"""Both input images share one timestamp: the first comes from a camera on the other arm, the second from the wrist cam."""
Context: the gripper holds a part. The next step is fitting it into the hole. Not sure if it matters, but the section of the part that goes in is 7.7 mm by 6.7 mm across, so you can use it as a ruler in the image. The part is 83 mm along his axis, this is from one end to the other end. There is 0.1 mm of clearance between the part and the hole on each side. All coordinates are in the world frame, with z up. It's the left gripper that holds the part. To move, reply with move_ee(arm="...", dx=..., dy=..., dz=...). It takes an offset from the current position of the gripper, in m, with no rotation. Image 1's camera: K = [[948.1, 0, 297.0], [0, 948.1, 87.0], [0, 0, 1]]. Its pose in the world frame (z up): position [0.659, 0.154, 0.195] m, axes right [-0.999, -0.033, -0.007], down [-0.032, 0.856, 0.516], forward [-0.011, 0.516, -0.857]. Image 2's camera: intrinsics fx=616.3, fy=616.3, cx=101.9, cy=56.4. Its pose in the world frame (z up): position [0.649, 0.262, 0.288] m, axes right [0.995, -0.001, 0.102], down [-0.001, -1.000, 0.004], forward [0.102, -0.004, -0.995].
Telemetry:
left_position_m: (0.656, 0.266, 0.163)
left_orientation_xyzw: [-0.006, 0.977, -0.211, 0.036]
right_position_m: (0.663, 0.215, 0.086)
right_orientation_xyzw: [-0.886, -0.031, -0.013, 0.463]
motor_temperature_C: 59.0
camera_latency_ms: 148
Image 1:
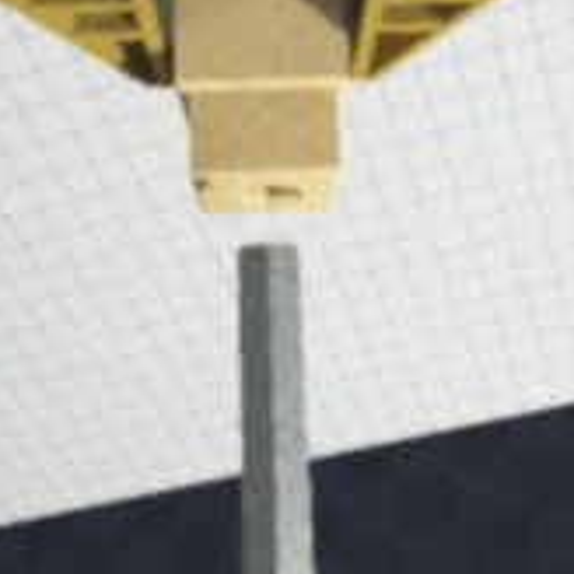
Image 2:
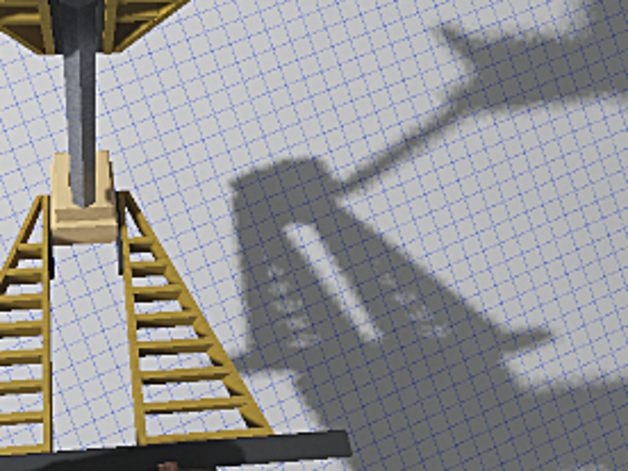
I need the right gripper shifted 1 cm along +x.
move_ee(arm="right", dx=0.010, dy=0.000, dz=0.000)
